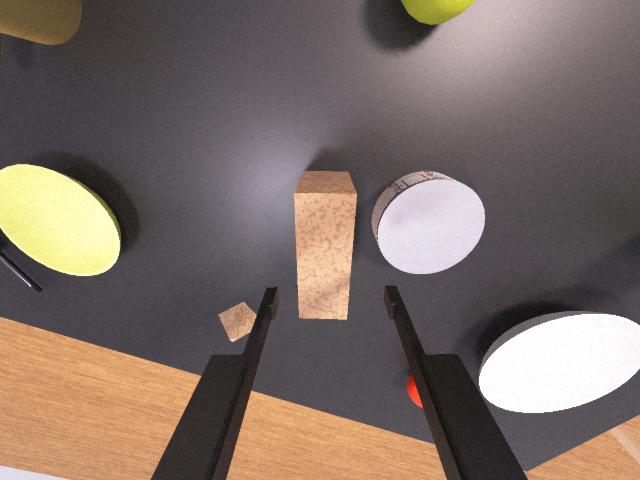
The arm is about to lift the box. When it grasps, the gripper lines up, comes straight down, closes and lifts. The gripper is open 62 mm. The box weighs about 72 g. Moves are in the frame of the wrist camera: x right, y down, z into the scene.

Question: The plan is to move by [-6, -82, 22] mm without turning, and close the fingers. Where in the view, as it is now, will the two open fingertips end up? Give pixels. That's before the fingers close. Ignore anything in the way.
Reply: [275, 166] and [365, 163]

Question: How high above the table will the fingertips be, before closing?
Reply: 47 mm

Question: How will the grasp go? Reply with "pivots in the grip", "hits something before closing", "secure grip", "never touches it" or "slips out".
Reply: never touches it

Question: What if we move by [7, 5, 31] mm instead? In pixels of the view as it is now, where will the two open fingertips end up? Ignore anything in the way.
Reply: [295, 291] and [381, 290]

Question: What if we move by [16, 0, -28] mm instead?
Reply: [303, 306] and [435, 305]

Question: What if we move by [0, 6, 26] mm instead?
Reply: [285, 293] and [374, 292]

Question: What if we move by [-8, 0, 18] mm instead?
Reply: [272, 287] and [365, 286]

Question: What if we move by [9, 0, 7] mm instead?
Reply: [295, 291] and [396, 290]

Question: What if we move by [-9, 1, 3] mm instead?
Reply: [265, 293] and [368, 292]

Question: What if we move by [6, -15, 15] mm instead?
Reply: [292, 265] and [387, 263]

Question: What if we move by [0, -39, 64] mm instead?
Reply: [291, 232] and [363, 230]
